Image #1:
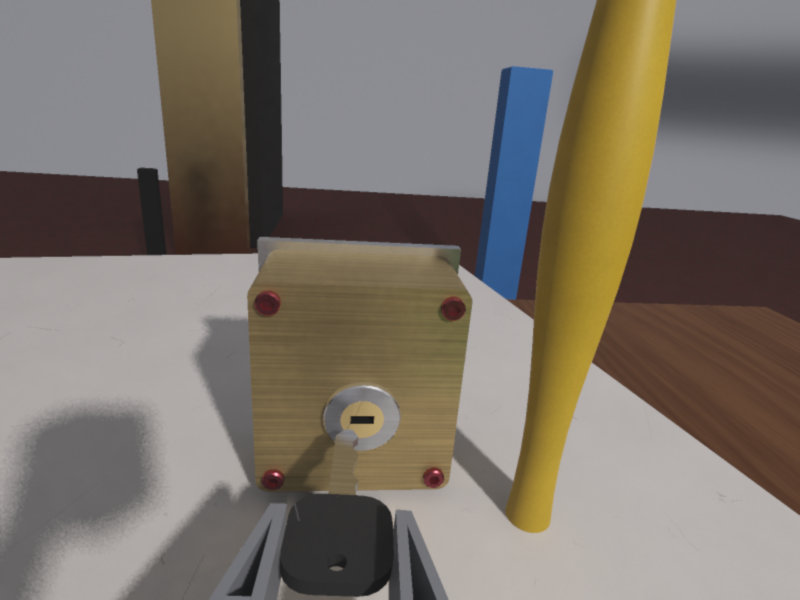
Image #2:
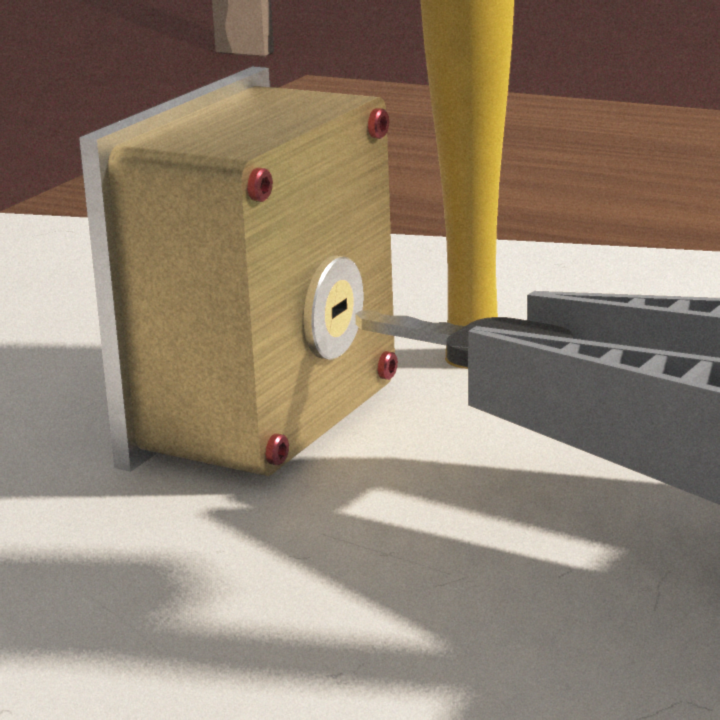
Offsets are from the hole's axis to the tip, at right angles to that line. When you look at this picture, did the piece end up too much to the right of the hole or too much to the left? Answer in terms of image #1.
left

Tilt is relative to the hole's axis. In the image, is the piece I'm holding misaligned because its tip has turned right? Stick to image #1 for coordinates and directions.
Yes

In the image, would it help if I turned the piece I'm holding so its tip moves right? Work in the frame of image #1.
No

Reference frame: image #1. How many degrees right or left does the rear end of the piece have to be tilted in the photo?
3° right.
